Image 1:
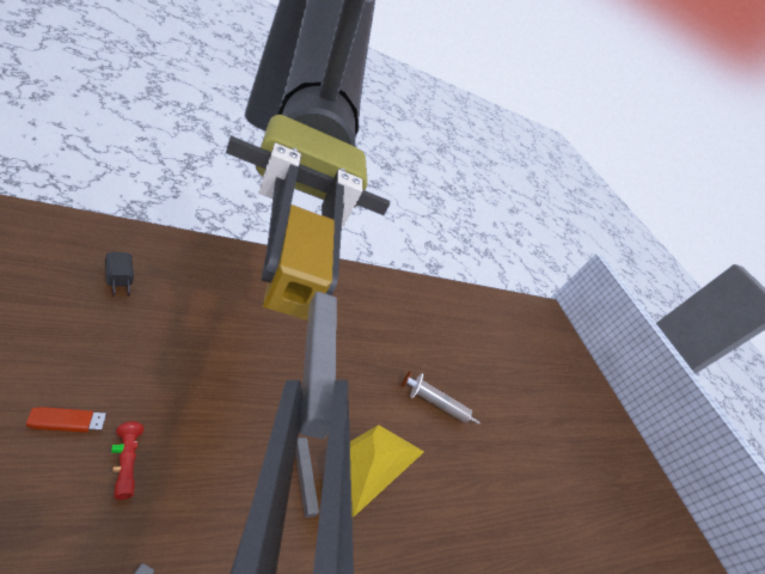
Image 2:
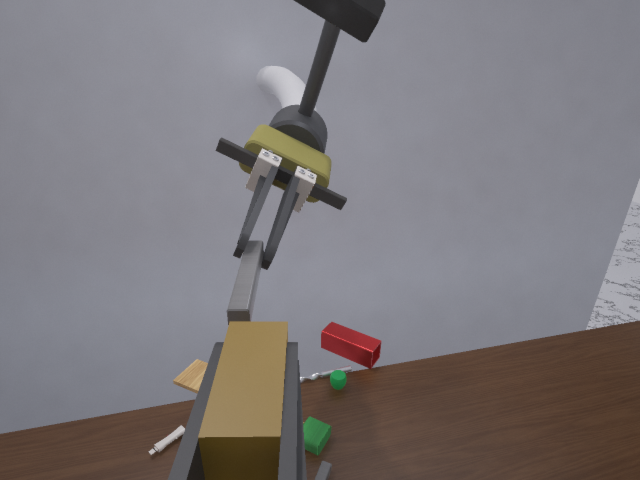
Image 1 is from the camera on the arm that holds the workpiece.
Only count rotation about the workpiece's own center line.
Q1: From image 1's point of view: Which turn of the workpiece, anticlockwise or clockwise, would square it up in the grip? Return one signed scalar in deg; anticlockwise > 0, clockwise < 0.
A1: 25
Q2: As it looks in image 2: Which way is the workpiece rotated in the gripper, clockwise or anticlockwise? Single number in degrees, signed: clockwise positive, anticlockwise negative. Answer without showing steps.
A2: -25
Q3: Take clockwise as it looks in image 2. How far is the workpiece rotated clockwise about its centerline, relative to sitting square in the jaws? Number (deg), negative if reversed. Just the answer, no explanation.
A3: -25
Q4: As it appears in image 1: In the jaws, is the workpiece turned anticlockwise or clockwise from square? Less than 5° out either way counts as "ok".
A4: clockwise
